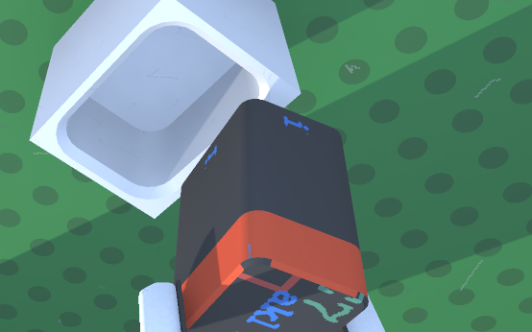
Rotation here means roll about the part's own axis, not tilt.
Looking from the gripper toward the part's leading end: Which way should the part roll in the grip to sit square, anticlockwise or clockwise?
anticlockwise

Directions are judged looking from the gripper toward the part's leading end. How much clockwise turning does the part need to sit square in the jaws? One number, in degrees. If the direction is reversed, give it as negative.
-21

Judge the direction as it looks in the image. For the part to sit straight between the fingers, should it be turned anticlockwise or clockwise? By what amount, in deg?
anticlockwise, 21°

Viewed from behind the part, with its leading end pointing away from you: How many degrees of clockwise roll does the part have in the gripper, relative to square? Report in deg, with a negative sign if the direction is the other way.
21
